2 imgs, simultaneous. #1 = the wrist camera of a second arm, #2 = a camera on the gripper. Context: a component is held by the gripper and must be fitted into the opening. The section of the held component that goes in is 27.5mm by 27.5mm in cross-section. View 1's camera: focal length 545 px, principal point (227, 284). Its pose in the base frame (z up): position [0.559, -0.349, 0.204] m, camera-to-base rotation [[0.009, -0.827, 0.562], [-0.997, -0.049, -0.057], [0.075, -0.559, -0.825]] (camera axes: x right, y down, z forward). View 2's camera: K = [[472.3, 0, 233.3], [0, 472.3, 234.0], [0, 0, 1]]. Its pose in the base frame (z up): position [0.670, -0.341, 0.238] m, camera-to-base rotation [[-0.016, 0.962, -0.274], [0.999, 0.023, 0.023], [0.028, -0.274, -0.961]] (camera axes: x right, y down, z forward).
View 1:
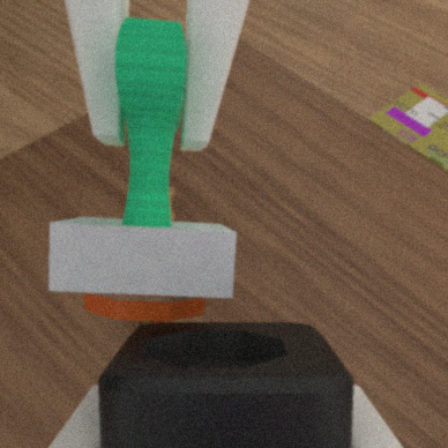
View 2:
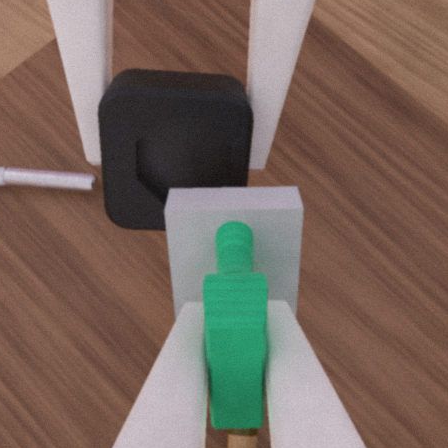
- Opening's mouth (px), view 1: (214, 346)
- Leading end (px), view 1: (146, 308)
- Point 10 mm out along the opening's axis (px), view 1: (214, 297)
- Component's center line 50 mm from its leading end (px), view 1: (153, 92)
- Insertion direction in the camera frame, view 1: [0.00, 0.99, 0.15]
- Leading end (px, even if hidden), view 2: (234, 233)
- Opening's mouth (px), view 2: (184, 164)
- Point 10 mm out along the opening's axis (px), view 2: (183, 178)
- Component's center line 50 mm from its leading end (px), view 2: (236, 345)
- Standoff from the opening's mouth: 3 mm
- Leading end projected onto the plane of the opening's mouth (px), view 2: (233, 228)
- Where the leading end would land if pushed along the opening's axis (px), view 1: (146, 322)
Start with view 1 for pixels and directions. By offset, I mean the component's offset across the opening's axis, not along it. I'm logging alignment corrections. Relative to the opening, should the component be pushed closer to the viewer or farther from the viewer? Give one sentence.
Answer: It should be pushed closer to the viewer.
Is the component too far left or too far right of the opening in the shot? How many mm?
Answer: Left, 15 mm
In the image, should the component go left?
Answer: No
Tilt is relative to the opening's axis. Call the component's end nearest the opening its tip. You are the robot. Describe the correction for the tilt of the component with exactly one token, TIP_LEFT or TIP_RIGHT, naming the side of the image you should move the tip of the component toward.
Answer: TIP_RIGHT
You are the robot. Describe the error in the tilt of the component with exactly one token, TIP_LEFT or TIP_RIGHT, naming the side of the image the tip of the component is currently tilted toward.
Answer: TIP_LEFT
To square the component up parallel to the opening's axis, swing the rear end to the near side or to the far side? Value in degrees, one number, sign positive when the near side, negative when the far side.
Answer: 0
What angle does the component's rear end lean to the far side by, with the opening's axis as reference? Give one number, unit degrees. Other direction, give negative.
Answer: 0
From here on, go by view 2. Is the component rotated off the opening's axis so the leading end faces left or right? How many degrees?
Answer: Right, 3°
